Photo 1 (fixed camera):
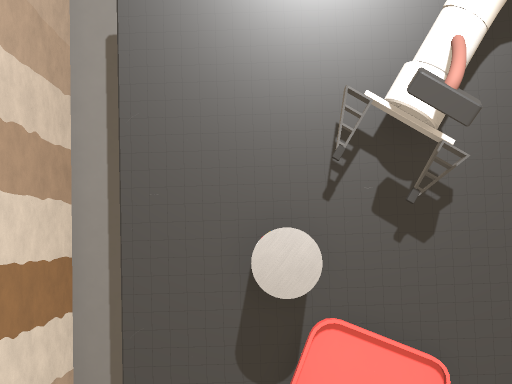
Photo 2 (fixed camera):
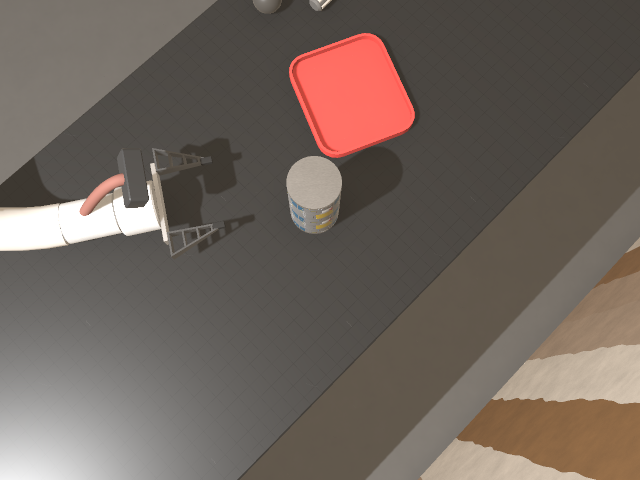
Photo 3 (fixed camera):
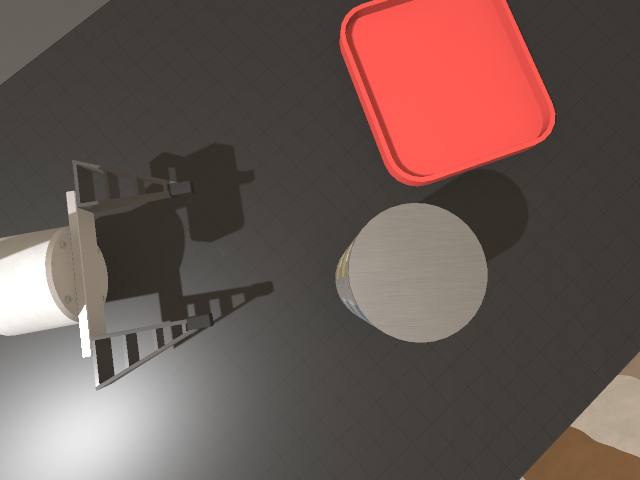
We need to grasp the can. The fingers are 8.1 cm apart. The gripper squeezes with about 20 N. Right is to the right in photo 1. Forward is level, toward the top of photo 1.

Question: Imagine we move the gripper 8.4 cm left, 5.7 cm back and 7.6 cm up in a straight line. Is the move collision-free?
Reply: Yes.
